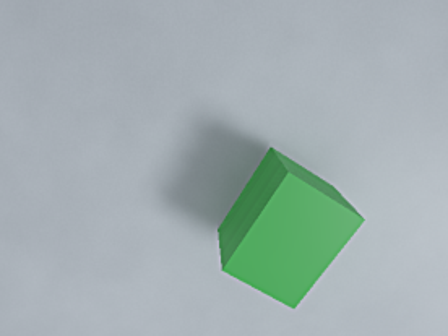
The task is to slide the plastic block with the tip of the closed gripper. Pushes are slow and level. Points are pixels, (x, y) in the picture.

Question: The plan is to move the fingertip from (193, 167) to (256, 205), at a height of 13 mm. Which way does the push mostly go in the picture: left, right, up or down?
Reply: right

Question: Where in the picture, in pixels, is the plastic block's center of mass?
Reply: (282, 225)

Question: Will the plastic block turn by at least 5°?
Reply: No
